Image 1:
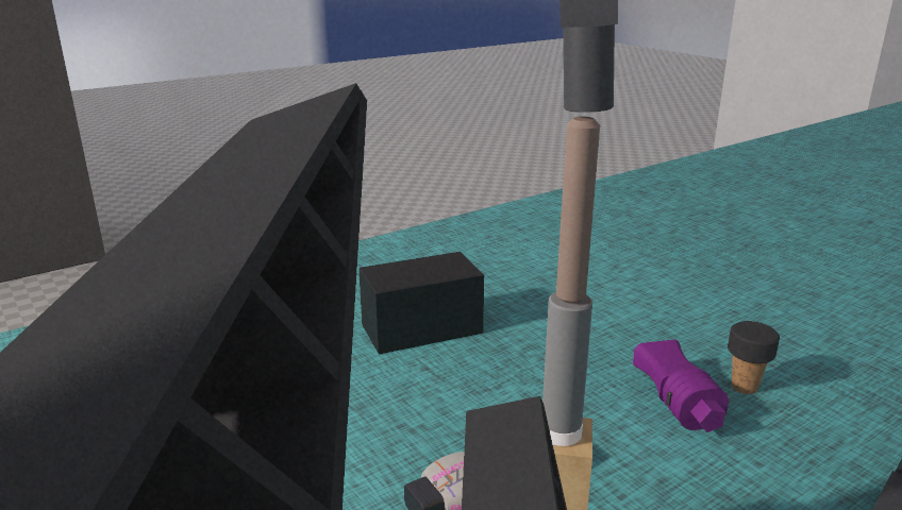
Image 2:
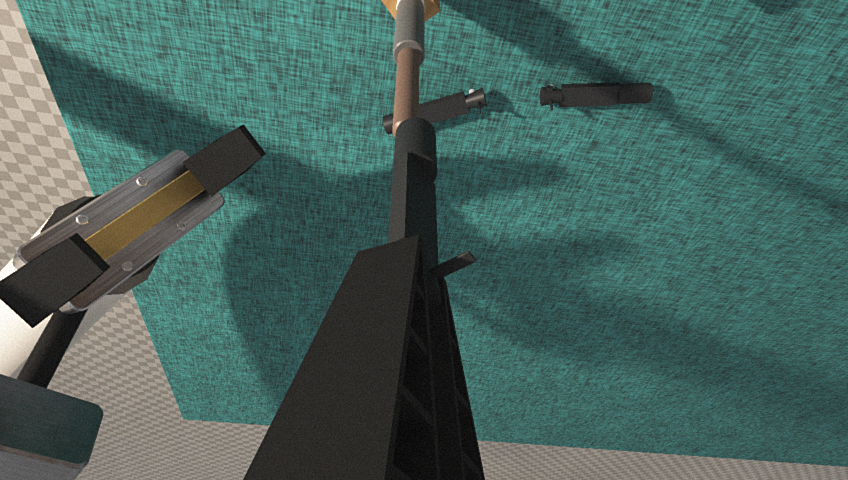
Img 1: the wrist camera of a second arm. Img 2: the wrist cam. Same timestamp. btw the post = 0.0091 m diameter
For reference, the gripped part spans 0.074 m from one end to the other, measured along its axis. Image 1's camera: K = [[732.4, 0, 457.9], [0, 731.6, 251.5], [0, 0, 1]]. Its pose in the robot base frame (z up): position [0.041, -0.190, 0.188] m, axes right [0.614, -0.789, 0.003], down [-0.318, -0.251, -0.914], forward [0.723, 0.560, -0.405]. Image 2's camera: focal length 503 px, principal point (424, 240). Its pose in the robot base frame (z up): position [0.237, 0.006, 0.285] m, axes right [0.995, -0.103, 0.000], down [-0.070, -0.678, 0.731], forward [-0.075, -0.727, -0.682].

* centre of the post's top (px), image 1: (584, 118)
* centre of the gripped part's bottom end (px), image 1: (588, 108)
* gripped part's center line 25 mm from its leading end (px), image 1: (588, 14)
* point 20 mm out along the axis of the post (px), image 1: (589, 44)
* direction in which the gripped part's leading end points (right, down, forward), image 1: [0.06, 0.94, 0.34]
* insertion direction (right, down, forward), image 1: [0.00, 0.91, 0.40]
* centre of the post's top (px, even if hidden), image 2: (405, 134)
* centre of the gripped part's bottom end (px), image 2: (415, 135)
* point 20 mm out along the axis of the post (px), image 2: (403, 171)
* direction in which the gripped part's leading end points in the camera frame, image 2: [-0.01, -0.67, 0.74]
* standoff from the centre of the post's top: 2.2 mm
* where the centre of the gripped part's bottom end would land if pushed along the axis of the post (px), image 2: (415, 131)
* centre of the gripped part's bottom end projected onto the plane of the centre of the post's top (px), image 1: (587, 115)

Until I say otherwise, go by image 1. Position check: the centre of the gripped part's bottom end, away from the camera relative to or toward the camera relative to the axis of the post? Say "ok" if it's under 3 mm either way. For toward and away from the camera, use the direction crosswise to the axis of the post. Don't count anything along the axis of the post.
away

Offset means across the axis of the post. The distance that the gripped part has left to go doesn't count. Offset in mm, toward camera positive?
-3.6 mm

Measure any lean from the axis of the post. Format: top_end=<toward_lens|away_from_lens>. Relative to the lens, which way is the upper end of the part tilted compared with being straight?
top_end=away_from_lens

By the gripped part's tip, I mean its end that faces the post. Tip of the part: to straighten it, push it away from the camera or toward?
Away

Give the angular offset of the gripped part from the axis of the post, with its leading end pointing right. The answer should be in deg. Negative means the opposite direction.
4

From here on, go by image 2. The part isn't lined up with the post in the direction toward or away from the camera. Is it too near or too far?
Too near

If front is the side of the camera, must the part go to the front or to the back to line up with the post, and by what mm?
To the back, 1.4 mm.

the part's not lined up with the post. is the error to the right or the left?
to the right

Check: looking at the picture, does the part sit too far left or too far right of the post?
Too far right
